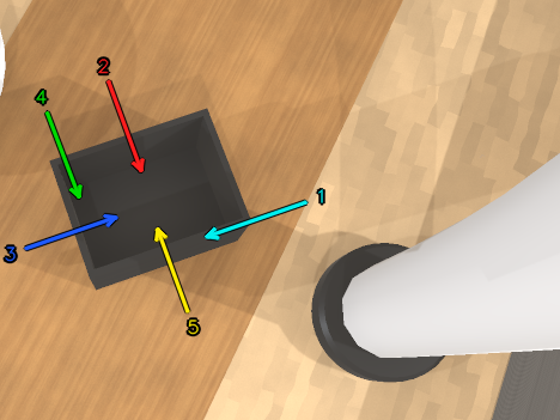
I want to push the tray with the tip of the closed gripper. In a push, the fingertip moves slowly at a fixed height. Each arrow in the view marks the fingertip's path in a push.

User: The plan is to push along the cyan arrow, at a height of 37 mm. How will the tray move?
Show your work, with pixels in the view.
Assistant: The push goes from (305, 202) to (207, 236).
In the view, it goes mostly left.
The center of mass is at (149, 205). Projected to the push's height, it's at (149, 199).
The push's line passes below the center of mass.
Pushing left, below the center of mass, turns it clockwise.
Answer: It slides, and turns clockwise by about 15° (seen from above).
